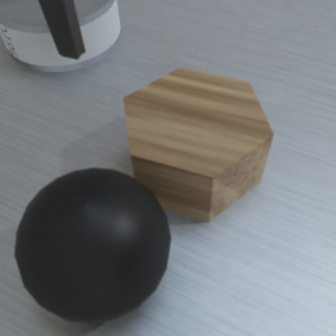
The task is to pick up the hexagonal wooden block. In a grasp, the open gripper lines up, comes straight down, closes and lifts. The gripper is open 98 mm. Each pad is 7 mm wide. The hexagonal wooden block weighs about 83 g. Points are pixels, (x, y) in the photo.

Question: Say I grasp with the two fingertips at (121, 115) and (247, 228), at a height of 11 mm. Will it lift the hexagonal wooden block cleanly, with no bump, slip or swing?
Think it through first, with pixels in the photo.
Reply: Way in: clear.
The fingers overlap it by 26 mm from their tips.
Width at the pads: 65 mm
Once gripped, the pads press on it head-on.
Weight: about 83 g
Center of mass: (194, 141), 13 mm horizontally from the middle of where it's gripped
The pads can hold that.
Answer: Yes
